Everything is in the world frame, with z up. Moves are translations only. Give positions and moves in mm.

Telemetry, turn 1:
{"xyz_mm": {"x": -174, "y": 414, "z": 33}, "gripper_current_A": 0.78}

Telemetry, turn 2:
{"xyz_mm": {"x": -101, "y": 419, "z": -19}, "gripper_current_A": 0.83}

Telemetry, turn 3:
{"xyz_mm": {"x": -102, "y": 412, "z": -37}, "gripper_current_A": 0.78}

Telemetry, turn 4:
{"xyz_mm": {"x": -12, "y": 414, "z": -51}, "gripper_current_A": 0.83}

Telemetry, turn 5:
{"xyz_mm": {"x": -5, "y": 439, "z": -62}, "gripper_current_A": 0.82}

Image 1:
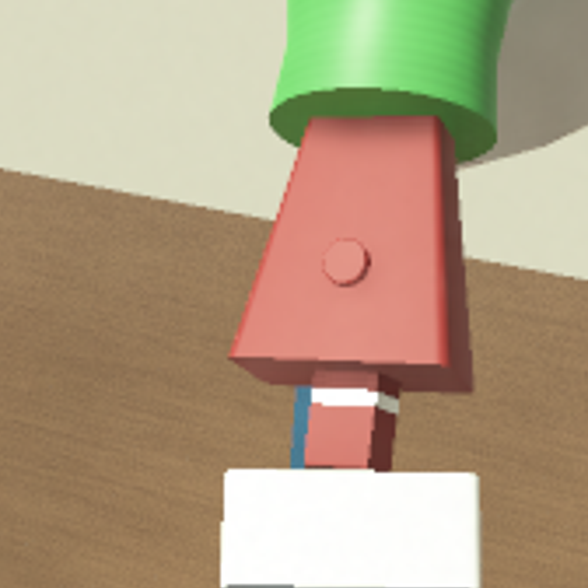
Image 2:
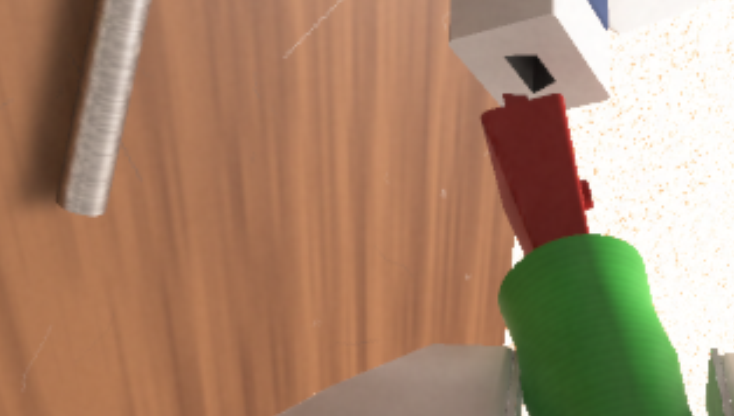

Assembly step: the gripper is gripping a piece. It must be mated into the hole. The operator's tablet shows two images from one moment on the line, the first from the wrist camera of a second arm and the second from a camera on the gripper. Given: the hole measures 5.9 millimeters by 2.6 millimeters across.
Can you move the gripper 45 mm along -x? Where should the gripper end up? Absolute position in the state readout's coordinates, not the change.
{"x": -50, "y": 439, "z": -62}
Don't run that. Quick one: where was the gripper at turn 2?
{"x": -101, "y": 419, "z": -19}
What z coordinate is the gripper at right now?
-62 mm
